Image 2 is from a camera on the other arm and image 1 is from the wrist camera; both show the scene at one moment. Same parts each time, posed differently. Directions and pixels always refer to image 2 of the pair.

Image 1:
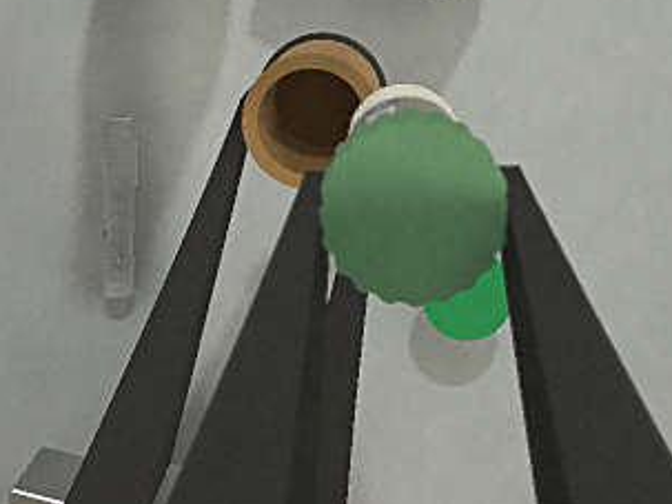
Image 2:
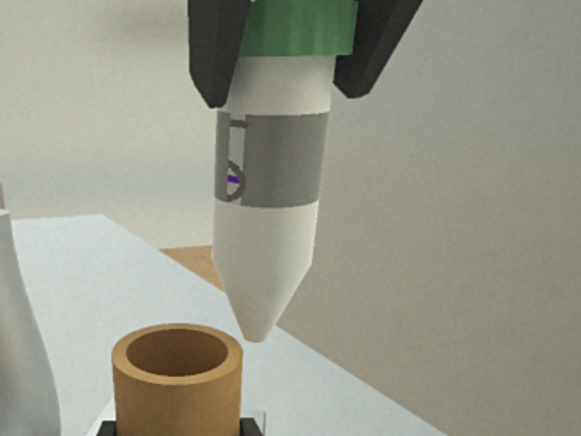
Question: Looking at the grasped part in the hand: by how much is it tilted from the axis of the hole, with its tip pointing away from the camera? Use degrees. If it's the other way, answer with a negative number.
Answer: 0
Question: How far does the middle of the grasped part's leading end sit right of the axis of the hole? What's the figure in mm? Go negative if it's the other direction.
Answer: +17
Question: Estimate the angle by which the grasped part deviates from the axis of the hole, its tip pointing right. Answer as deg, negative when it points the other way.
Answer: -1
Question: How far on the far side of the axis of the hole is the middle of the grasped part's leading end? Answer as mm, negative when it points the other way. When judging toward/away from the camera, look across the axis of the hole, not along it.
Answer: +7
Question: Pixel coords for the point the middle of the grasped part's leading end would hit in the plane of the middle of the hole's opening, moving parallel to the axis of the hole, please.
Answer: (254, 338)

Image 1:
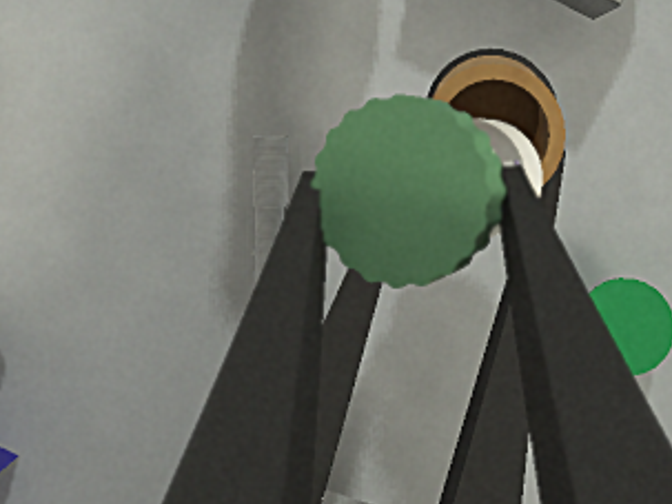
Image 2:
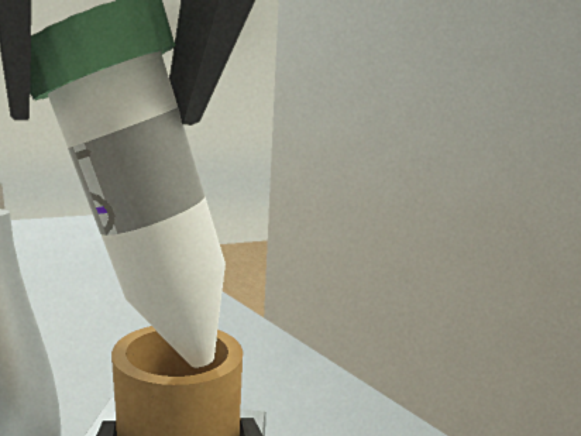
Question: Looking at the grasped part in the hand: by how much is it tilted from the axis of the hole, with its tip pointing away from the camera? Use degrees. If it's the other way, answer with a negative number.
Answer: -3
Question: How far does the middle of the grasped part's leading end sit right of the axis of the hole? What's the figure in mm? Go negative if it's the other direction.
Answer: +5
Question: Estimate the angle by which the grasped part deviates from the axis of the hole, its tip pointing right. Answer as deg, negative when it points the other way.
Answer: +17
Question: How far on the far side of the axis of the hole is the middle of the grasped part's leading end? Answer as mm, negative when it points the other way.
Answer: -6
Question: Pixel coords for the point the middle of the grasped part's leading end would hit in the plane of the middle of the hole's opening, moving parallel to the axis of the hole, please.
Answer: (202, 364)

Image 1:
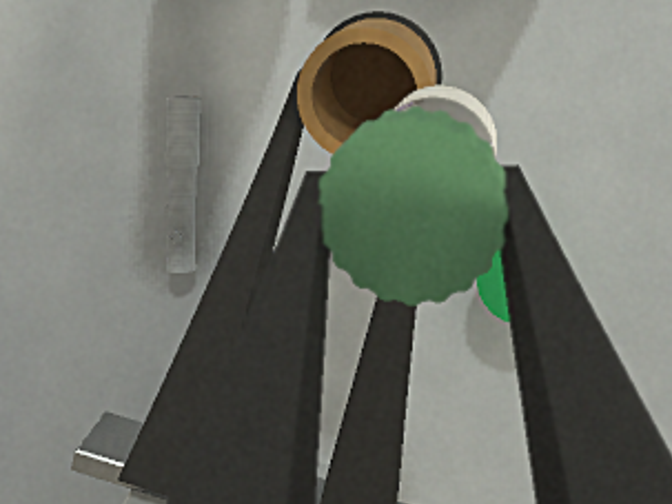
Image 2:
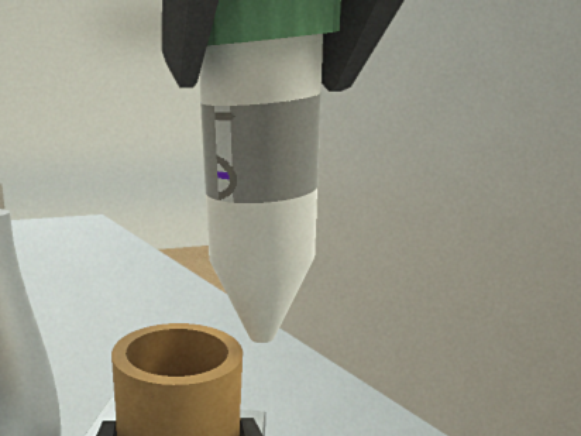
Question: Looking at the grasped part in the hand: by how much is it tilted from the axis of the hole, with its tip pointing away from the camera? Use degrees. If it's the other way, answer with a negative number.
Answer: +2
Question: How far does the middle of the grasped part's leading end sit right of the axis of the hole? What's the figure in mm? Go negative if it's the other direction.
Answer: +19
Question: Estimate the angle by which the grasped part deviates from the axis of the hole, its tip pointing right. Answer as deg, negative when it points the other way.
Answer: +4
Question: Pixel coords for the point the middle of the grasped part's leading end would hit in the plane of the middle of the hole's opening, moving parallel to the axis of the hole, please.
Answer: (261, 349)

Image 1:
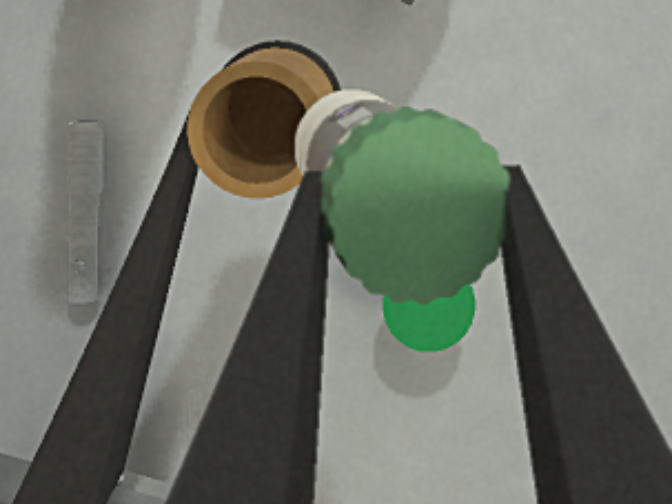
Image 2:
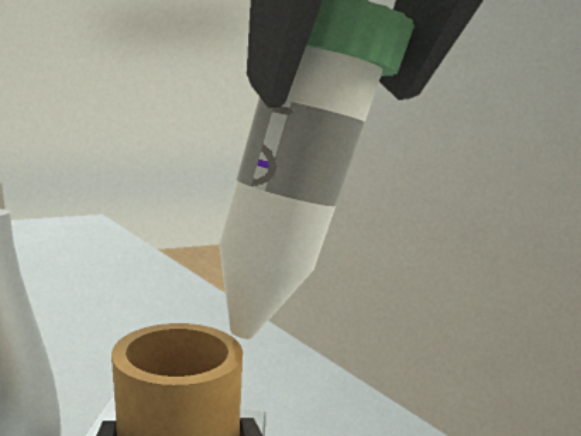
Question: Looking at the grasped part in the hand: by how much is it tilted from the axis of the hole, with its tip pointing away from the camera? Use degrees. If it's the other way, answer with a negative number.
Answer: -6
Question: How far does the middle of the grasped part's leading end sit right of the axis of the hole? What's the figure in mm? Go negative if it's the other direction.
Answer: +14
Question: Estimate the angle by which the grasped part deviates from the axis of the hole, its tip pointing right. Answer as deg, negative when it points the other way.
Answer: -14
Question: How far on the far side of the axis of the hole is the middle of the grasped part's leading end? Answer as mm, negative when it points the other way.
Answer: +6
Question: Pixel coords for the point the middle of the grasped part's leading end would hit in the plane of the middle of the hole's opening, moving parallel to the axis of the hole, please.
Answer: (241, 339)

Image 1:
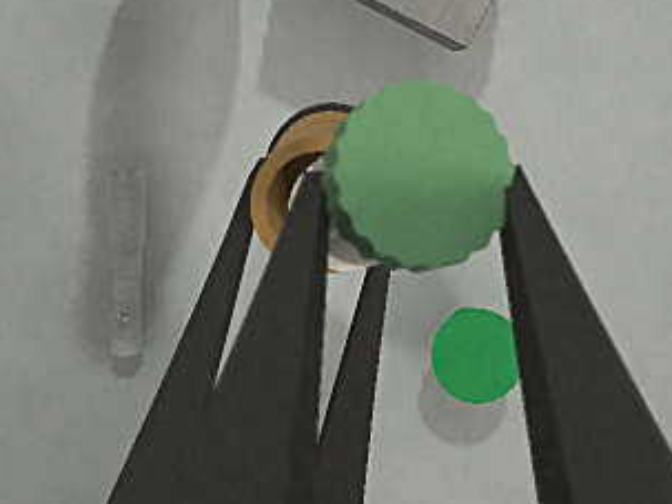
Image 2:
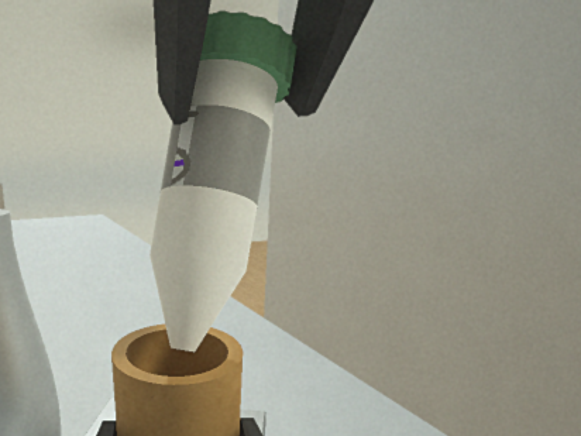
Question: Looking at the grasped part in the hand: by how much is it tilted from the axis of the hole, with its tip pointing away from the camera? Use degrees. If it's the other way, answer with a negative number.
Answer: -27
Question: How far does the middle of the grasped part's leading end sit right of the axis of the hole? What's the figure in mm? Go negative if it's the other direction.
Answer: +1
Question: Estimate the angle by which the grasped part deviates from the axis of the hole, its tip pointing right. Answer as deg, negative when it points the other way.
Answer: -10
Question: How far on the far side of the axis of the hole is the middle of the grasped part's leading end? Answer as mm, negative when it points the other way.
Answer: -3
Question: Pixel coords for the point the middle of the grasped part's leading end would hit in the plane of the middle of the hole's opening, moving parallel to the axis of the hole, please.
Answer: (182, 357)

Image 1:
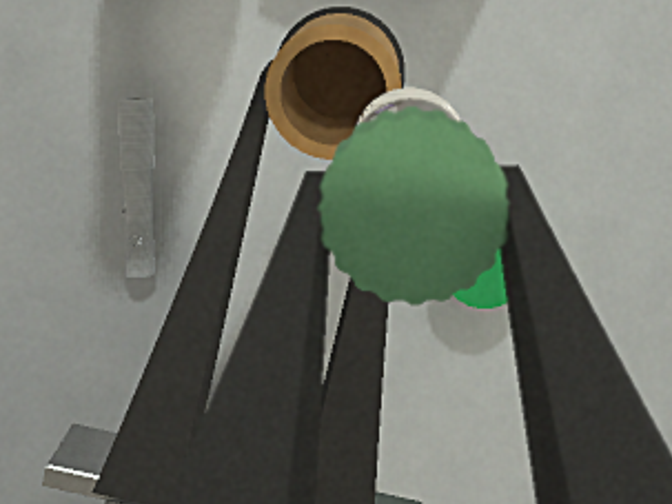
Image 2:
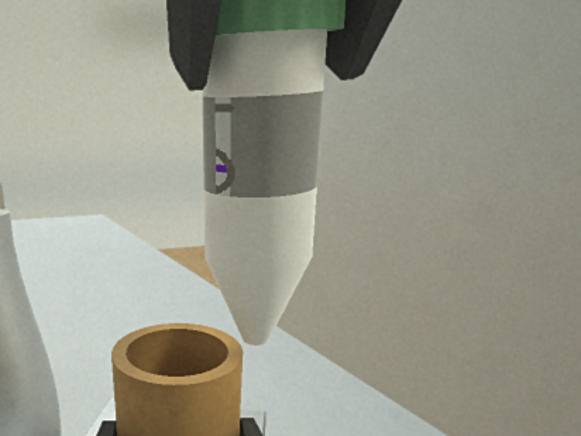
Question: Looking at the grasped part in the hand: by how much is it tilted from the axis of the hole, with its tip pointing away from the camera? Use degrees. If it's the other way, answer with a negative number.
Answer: -1
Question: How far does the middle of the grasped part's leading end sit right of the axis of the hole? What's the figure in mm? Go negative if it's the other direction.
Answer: +17
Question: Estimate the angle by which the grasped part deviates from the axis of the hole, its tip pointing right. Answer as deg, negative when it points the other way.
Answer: +1
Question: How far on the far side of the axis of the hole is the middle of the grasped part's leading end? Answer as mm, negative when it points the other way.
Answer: -1
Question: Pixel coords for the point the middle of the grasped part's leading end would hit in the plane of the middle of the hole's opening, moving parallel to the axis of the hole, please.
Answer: (254, 354)
